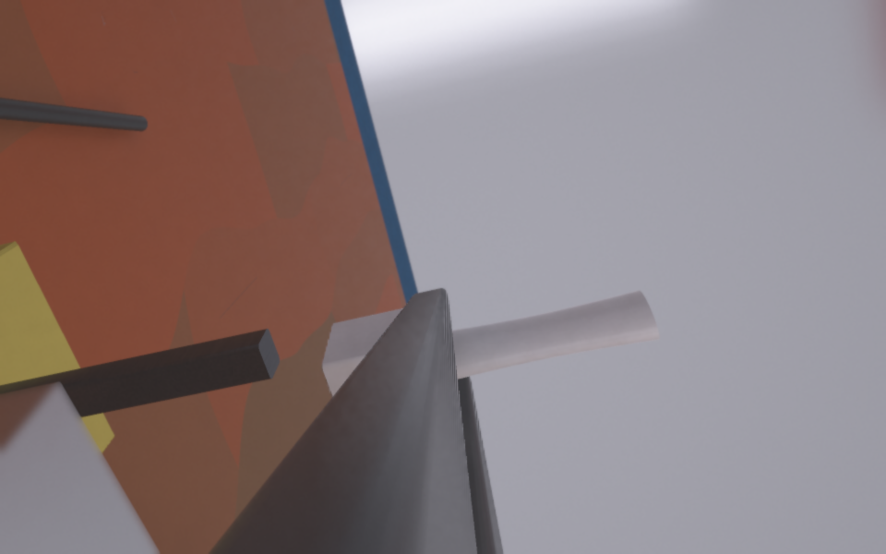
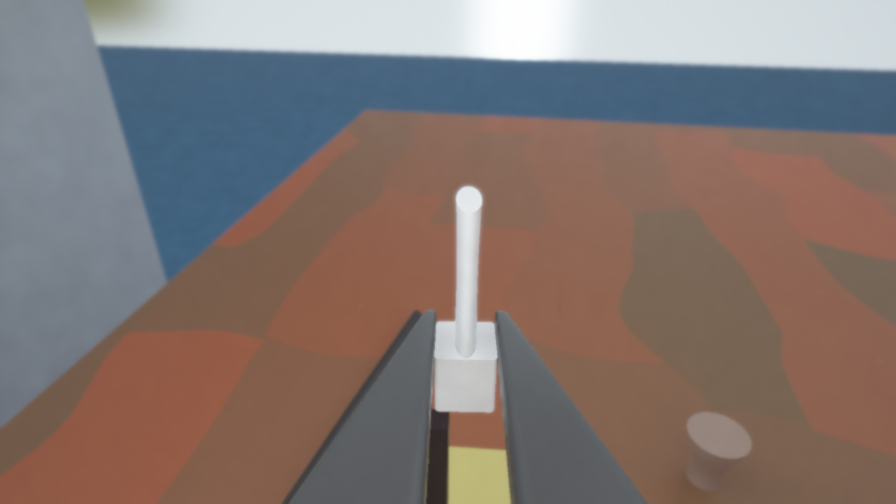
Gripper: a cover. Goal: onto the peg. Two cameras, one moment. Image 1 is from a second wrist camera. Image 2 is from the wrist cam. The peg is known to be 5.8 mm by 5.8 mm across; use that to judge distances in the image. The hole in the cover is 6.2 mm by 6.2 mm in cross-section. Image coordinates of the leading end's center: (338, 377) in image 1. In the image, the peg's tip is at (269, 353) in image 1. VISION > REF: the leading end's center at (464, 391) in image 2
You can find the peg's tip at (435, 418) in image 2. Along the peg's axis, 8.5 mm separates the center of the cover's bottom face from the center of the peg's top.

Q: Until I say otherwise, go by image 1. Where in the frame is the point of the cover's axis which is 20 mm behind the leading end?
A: (473, 350)
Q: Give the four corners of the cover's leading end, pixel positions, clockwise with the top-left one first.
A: (331, 321), (355, 386), (346, 437), (319, 367)
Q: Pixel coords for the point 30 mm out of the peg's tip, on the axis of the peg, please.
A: (474, 310)
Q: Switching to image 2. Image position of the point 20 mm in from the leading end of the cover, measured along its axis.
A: (466, 315)
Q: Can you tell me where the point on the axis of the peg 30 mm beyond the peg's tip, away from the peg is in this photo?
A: (435, 308)
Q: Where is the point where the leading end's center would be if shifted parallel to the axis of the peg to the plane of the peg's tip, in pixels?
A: (463, 420)
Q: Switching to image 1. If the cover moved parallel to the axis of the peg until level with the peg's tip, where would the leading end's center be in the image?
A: (283, 389)
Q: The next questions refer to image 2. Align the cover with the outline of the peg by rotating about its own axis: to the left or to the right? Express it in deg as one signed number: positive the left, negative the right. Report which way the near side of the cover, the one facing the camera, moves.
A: 3
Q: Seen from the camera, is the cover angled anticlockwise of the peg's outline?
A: Yes
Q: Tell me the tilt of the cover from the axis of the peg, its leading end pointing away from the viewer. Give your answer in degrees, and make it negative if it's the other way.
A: 0
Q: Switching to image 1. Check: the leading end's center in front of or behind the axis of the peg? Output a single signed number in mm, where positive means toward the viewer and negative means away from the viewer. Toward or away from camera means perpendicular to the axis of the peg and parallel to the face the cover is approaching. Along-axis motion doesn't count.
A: -3
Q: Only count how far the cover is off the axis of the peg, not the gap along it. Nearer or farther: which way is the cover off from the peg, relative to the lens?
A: Farther
